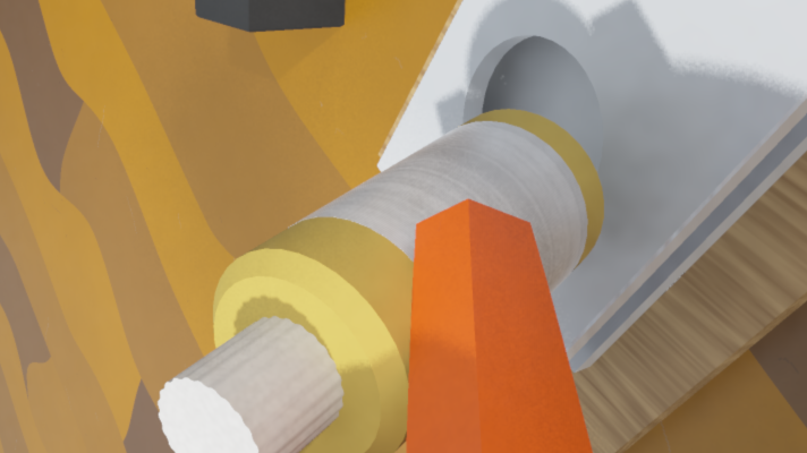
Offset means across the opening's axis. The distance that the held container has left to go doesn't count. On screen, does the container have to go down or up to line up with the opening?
Up
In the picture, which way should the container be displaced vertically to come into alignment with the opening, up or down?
Up
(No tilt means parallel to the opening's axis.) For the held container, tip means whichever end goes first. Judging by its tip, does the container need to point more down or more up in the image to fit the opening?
down
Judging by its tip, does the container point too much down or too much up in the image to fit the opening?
up
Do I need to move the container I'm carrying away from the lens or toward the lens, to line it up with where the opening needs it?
I need to move it away from the lens.
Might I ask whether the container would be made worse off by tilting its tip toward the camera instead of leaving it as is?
No
